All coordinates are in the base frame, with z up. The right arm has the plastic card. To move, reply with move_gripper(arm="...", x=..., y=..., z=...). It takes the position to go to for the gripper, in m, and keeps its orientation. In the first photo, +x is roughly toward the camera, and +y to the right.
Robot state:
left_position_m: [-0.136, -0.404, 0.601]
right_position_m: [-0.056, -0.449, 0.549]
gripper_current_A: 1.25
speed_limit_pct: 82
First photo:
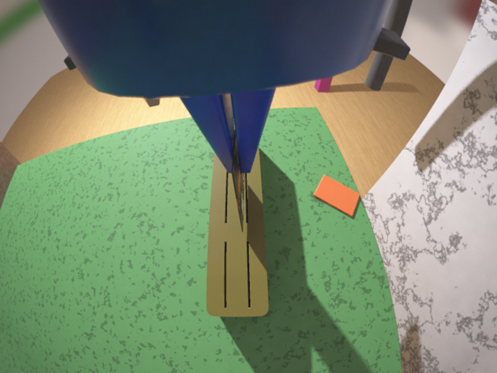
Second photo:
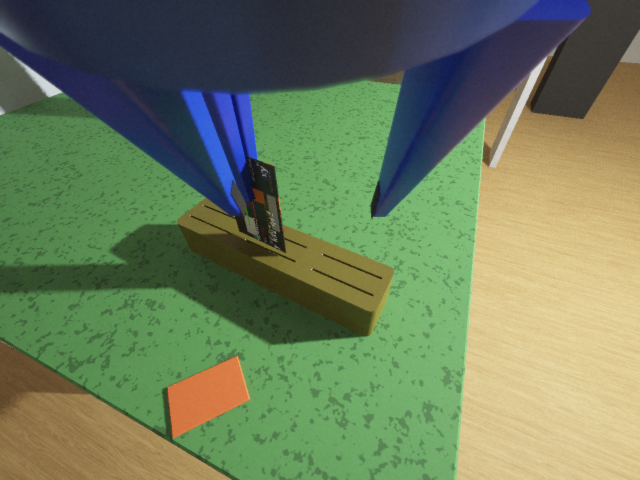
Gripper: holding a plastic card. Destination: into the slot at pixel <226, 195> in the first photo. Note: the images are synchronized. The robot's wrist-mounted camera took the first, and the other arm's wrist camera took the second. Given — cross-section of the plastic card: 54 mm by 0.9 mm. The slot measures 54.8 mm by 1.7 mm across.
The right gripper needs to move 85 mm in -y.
move_gripper(arm="right", x=-0.056, y=-0.534, z=0.549)
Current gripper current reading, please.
1.25 A
